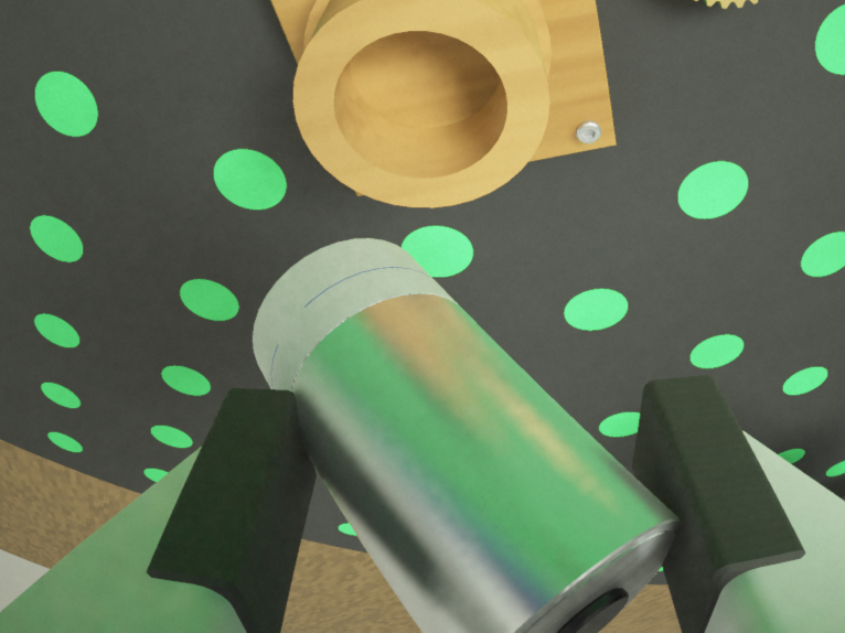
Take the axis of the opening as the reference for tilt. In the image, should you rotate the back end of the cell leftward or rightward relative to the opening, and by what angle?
Leftward, 31°
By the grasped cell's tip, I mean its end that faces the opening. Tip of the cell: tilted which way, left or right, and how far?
31° to the left
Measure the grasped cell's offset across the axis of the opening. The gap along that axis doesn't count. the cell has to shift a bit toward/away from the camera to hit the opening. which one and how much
toward, 14.3 mm
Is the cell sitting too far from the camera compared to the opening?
Yes
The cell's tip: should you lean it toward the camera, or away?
toward
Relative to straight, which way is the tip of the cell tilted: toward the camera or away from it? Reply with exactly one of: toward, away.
away
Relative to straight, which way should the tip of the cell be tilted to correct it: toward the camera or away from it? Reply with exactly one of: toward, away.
toward
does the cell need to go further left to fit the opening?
no
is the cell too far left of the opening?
yes
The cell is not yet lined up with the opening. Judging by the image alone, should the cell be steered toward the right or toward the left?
Toward the right
